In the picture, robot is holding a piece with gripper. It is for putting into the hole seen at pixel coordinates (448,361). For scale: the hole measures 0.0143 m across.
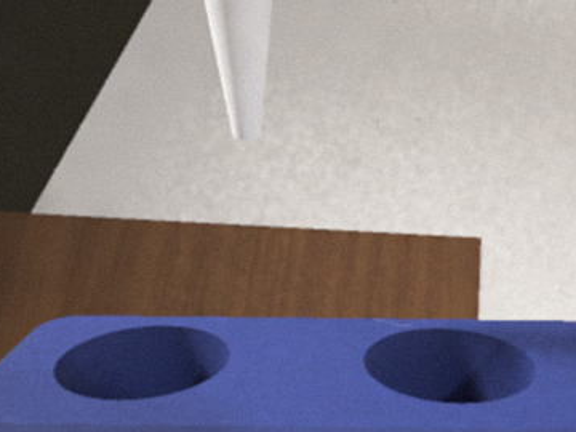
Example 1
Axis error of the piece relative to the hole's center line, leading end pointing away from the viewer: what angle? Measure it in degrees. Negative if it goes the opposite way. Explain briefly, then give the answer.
If it were straight, the piece would be seen about 82° from end-on
It's seen about 82° from end-on
Its back end leans 82 - 82 = 0°
=> 0
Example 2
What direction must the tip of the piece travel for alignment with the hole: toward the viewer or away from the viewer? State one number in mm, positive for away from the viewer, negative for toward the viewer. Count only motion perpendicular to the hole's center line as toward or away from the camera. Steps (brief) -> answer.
Leading end at (246, 137), hole at (448, 361)
Gap along the axis ≈ 16.5 mm
Pushed straight in, it lands at (257, 319)
Its miss has a component of 40.2 px away from the viewer
Scale that way ≈ 4.56 px/mm
Offset = 40.2 / 4.56 = 8.8 mm
=> -8.8
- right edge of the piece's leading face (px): (260, 137)
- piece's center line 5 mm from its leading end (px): (242, 71)
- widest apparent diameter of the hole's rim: 172 px
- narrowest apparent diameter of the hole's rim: 74 px
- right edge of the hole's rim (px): (533, 362)
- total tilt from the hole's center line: 0°
